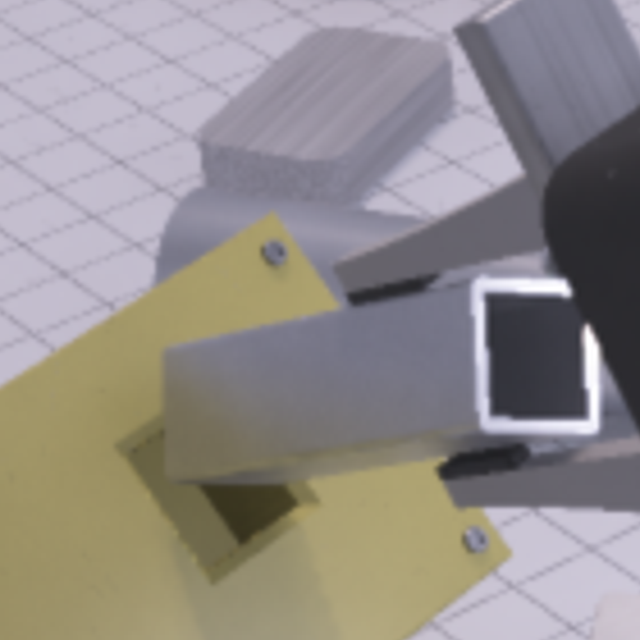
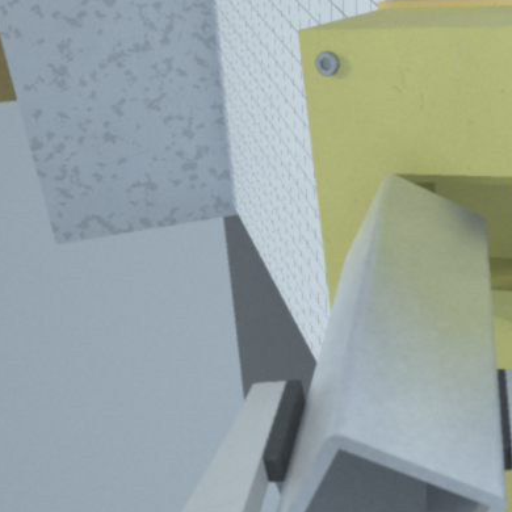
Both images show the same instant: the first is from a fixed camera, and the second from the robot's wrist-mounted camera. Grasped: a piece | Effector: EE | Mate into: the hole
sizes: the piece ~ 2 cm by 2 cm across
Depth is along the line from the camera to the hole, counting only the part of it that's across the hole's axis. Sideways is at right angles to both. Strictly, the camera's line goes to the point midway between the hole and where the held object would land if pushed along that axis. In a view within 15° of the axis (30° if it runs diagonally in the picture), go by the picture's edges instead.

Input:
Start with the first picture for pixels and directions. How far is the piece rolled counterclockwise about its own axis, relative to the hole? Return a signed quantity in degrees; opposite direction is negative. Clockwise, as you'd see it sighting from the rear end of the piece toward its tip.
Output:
-30

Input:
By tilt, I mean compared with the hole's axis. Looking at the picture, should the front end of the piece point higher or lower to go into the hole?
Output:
lower

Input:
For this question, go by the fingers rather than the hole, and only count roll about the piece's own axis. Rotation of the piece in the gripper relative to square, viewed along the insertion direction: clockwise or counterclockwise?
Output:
Clockwise

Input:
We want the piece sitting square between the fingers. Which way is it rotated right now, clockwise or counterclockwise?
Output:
Right now it's rotated clockwise, by 30°.
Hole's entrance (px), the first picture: [219, 475]
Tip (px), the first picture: [221, 415]
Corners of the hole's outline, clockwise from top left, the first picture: [130, 450], [226, 385], [306, 500], [213, 568]
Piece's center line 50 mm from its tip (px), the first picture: [426, 376]
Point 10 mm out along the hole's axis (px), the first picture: [253, 451]
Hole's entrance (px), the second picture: [461, 240]
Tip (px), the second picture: [414, 242]
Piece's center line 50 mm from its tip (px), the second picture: [397, 400]
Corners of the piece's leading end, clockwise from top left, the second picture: [387, 171], [489, 219], [440, 307], [342, 264]
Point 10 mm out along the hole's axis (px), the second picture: [447, 259]
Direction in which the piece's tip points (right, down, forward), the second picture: [0.00, -0.51, 0.86]
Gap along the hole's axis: 6.5 mm
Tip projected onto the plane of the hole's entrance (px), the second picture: [424, 231]
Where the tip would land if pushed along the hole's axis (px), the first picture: [199, 431]

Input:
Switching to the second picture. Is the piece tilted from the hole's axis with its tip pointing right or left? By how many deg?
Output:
Left, 14 degrees

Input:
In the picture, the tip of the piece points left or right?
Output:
left

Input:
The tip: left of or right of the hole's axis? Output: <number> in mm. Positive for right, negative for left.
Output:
-7.0

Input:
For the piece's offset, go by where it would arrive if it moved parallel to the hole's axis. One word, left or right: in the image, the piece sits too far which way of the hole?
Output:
left
